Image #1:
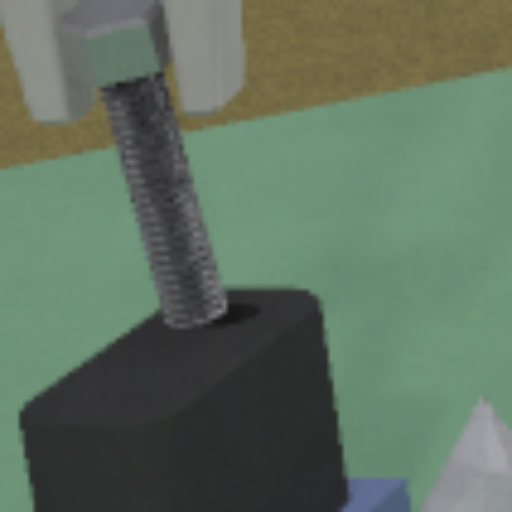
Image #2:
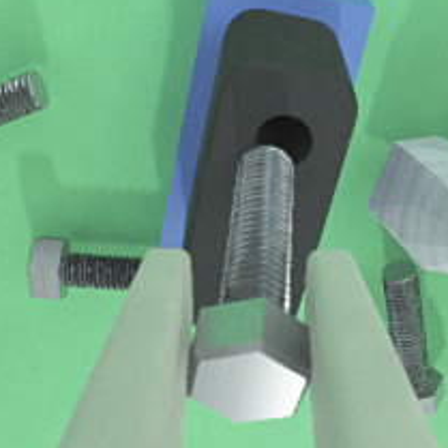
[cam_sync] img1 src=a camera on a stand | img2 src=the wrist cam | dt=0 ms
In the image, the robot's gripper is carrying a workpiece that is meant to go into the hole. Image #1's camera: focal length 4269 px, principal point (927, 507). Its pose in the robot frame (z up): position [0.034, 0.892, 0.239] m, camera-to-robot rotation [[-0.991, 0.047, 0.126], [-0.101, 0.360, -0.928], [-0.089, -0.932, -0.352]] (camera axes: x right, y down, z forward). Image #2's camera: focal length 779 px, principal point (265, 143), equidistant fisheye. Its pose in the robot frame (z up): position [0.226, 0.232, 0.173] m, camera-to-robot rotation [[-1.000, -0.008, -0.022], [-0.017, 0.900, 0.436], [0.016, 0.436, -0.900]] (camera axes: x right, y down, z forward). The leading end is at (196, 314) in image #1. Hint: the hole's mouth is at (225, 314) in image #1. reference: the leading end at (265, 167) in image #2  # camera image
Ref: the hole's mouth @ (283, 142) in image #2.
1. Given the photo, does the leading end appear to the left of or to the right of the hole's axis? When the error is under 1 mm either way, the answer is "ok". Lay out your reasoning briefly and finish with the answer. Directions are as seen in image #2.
Leading end at (265, 167), hole at (283, 142)
Gap along the axis ≈ 1.7 mm
Pushed straight in, it lands at (265, 163)
Its miss has a component of 19.0 px to the left
Scale that way ≈ 5.58 px/mm
Offset = 19.0 / 5.58 = 3.4 mm
Answer: Left
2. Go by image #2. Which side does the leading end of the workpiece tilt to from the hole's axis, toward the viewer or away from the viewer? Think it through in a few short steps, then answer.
If it were straight, the workpiece would be seen about 28° from end-on
It's seen about 35° from end-on
Its back end leans 35 - 28 = 7° away from the viewer, so its leading end points toward the viewer
Answer: Toward
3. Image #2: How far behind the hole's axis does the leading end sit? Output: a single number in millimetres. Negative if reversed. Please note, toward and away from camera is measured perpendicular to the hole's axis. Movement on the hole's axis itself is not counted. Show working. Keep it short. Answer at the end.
Image #2: leading end at (265, 167), hole at (283, 142)
Image #1: leading end at (196, 314), hole at (225, 314)
Let g be the gap along the axis, d the offset away from image #2's camera, and s the offset to the right in image #2
s ≈ -3.4 mm
In image #2 it looks 4.3 mm out along the axis: 0.44 g + 0.9 d + 0.03 s = 4.3
In image #1 it looks 0.7 mm out along the axis: 0.96 g - 0.28 d - 0.07 s = 0.7
Solving: g = 1.7 mm, d = 4.1 mm
Answer: 4.1
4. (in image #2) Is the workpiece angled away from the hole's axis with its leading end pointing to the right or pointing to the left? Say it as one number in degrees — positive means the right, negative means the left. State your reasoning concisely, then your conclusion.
Leading end at (265, 167)
30 mm back along its center line: (255, 284)
If it were straight, that would be at (269, 263)
The difference has a component of 15.2 px to the left
At about 6.83 px/mm, that's 15.2 / 6.83 = 2.2 mm
Its back end leans asin(2.2 / 30) = 4° that way, so its leading end points to the right
Answer: 4
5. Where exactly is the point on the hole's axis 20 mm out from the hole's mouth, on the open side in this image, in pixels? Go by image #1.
(205, 188)
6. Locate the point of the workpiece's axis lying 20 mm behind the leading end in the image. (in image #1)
(163, 194)
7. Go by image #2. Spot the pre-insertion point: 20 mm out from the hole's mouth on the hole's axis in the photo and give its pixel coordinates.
(288, 197)
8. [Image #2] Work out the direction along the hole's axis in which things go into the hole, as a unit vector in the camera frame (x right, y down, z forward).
[-0.02, -0.44, 0.90]
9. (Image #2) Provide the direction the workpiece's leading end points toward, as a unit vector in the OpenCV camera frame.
[0.05, -0.55, 0.83]
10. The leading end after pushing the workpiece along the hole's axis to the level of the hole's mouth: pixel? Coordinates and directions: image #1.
(198, 324)
